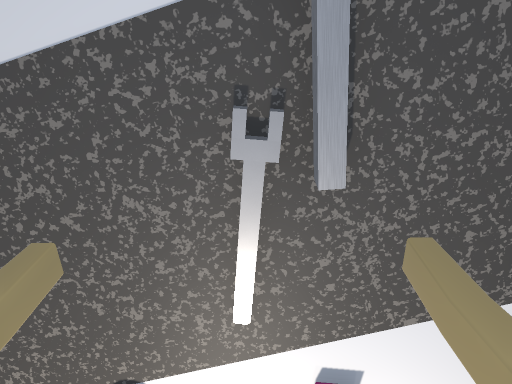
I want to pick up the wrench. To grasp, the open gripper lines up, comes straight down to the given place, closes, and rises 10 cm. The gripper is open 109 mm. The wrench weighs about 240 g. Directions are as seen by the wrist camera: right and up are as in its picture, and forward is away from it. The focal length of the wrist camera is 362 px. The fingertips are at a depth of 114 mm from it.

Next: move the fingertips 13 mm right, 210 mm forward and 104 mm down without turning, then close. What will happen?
The fingers miss it, and close on air.

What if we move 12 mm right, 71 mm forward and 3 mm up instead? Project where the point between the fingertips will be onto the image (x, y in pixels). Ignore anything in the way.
(264, 226)

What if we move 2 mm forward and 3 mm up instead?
(231, 245)

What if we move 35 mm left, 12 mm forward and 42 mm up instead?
(134, 130)

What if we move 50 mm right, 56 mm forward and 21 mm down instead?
(344, 280)
